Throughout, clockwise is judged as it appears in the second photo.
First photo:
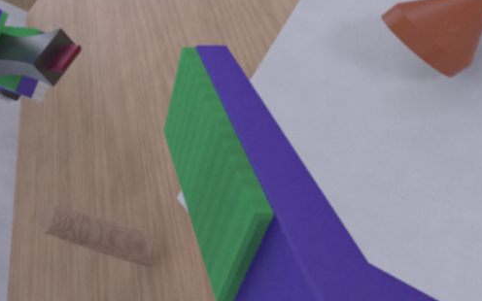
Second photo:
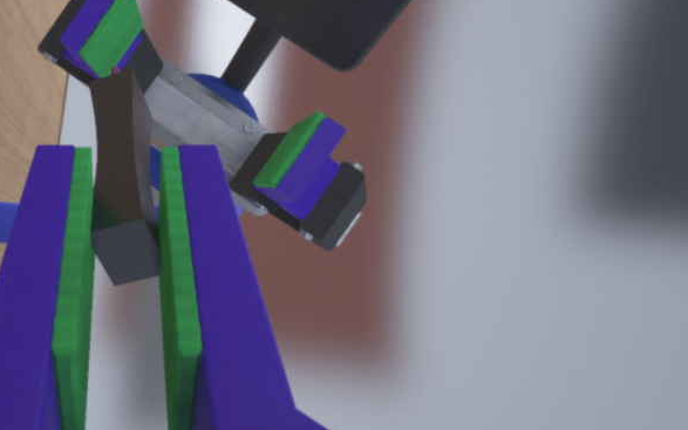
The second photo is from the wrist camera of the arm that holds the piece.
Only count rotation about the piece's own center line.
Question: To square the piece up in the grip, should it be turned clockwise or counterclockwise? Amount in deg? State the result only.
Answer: Clockwise, 19°
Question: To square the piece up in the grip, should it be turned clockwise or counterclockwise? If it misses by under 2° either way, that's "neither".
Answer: Clockwise
